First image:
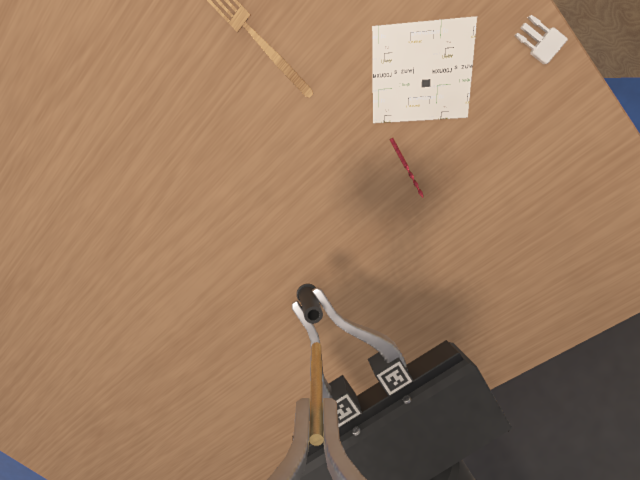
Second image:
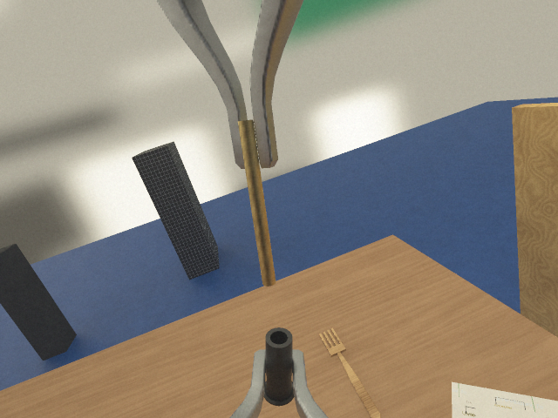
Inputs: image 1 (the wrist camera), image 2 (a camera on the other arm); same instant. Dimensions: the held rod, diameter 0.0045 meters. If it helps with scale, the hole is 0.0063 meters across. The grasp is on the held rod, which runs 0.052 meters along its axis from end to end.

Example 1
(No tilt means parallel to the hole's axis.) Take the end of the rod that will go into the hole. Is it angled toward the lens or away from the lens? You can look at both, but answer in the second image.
Toward the lens
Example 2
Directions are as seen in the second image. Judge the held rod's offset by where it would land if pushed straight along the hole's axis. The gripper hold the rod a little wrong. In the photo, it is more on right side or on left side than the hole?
Left side
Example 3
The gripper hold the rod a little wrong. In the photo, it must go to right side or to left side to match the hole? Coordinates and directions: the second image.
Right side
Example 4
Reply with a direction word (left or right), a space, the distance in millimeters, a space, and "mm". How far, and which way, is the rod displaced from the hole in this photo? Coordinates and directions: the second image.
left 3.3 mm
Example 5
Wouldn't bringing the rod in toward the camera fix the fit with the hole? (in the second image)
No
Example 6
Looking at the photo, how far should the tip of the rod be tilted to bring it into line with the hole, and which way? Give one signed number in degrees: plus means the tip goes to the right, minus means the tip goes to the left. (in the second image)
-7°
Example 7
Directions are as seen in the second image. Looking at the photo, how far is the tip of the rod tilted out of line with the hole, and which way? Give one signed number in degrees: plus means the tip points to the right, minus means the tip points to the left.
7°
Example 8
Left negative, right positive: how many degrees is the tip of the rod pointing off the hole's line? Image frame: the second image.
7°
